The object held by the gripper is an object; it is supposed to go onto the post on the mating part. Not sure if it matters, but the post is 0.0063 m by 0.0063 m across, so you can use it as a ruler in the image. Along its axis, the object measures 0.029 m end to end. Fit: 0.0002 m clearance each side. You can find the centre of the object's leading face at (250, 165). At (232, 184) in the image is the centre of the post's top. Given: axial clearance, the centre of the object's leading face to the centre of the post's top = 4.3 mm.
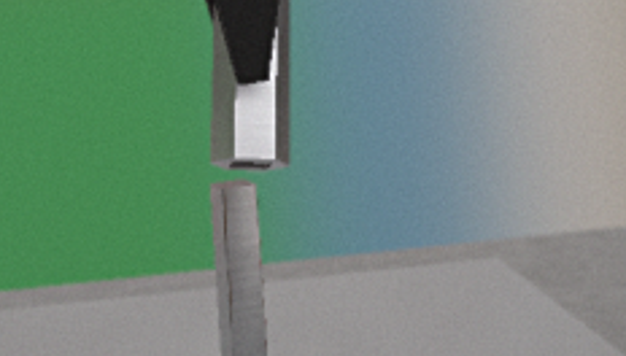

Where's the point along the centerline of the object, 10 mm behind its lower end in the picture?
(251, 104)
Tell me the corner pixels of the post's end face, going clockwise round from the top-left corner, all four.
(209, 183), (243, 178), (256, 184), (221, 189)
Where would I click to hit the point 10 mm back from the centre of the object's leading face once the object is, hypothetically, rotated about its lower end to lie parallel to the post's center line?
(246, 103)
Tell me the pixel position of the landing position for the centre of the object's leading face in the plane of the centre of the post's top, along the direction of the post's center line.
(251, 192)
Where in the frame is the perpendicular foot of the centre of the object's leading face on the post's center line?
(231, 158)
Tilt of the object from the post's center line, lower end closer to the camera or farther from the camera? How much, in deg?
18.5° closer
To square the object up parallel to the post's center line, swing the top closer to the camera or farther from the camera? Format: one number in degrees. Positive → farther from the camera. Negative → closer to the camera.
-18.5
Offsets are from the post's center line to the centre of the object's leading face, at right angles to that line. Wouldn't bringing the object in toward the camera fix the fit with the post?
No
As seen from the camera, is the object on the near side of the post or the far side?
near
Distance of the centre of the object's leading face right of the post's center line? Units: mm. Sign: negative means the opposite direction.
+3.1
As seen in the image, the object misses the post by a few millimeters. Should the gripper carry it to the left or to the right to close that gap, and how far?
To the left, 3.1 mm
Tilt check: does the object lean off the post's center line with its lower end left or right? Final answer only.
left
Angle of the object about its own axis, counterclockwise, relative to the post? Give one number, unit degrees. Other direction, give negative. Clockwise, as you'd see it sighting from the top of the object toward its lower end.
-13.2
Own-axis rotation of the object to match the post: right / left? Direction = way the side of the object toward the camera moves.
right
